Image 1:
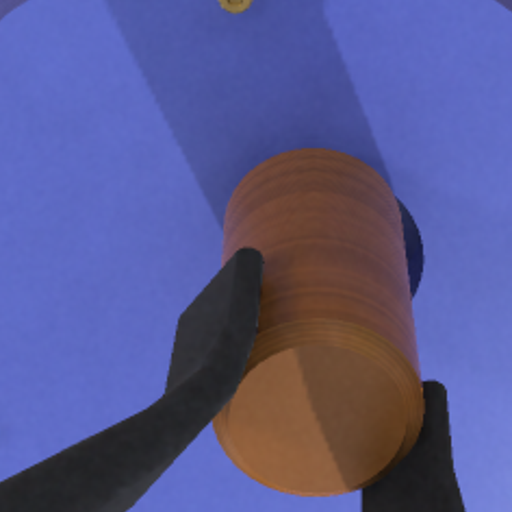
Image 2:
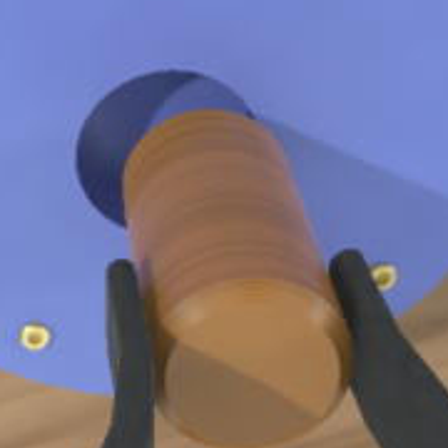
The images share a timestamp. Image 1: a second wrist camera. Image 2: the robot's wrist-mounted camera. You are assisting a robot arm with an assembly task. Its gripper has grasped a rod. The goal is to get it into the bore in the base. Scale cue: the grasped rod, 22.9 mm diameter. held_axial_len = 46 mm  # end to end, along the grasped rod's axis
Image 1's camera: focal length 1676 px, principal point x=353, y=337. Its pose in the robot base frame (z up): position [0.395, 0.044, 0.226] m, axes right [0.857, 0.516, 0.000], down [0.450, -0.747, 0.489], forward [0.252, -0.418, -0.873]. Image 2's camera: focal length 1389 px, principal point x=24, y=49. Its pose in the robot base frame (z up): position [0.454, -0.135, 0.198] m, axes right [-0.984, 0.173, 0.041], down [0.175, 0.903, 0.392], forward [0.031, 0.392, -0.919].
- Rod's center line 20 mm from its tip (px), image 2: x=222, y=252
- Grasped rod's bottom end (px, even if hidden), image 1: x=312, y=222

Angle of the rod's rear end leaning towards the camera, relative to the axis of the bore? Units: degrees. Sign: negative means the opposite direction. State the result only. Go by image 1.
-2

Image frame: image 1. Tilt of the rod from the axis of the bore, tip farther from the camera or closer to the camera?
Closer
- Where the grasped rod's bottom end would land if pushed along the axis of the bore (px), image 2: x=203, y=175
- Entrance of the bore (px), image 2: x=168, y=155

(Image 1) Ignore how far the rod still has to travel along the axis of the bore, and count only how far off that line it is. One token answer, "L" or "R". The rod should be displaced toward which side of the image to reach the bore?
R

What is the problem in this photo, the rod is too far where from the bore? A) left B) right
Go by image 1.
A
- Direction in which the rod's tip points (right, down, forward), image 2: [0.01, -0.39, 0.92]

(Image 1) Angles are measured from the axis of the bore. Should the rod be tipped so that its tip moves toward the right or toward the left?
Its tip should move toward the right.

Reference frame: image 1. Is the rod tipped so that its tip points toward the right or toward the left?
Its tip points toward the left.
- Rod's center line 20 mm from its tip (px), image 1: x=314, y=299
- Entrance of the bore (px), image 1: x=326, y=260
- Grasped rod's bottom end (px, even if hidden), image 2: x=204, y=177
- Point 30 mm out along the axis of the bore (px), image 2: x=202, y=272
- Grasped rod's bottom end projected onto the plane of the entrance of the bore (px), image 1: x=312, y=220

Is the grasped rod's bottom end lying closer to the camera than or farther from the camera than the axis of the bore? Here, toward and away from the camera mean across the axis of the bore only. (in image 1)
Closer

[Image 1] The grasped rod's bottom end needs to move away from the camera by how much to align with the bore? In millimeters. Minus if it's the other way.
6
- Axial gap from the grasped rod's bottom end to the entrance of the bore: 1 mm
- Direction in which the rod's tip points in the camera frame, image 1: [-0.03, -0.52, 0.86]
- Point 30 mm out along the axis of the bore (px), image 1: x=322, y=376

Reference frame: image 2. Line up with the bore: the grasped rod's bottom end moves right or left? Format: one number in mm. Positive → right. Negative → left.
-4

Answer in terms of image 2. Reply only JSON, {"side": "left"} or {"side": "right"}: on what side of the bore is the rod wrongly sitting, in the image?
{"side": "right"}

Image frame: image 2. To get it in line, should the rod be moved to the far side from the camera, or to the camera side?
To the camera side, 5 mm.

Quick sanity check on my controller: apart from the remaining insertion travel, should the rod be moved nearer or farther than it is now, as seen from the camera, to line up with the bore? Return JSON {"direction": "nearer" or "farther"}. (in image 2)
{"direction": "nearer"}
